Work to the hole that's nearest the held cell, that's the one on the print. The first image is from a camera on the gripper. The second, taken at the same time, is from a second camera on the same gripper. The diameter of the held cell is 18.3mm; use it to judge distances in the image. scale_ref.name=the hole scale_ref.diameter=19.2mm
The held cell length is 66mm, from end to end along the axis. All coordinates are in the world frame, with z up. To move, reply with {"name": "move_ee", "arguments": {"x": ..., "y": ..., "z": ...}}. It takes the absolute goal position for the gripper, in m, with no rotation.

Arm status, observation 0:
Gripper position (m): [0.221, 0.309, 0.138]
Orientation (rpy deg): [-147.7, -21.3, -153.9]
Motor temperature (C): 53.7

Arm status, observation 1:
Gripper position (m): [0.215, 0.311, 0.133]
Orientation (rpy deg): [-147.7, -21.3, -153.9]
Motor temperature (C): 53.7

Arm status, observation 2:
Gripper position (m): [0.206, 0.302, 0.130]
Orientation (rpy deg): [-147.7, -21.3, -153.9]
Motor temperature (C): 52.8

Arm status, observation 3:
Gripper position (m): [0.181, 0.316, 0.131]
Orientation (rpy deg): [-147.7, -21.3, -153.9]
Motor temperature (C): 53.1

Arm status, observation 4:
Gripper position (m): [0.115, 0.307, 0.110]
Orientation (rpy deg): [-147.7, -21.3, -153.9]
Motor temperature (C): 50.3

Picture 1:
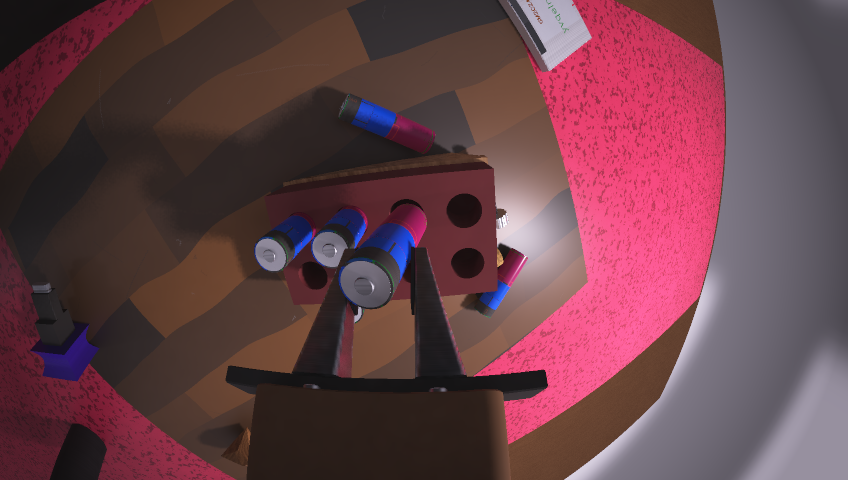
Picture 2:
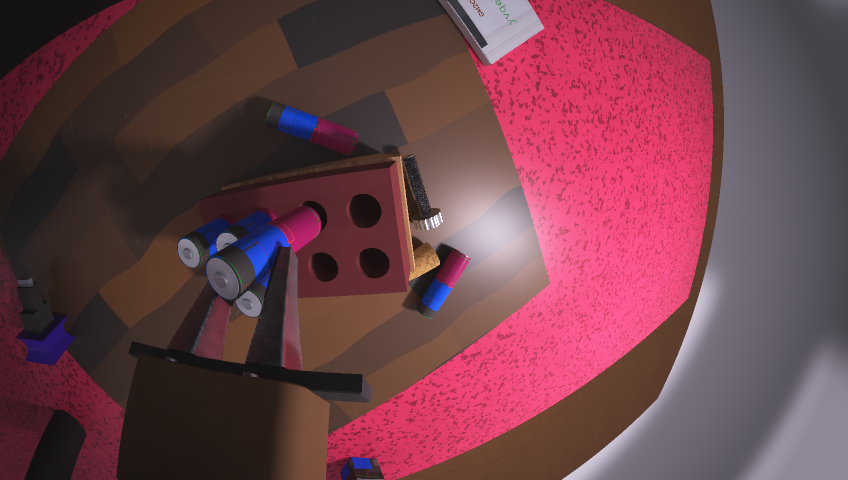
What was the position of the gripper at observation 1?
[0.215, 0.311, 0.133]

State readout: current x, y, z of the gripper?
[0.115, 0.307, 0.110]

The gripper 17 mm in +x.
{"name": "move_ee", "arguments": {"x": 0.132, "y": 0.307, "z": 0.110}}
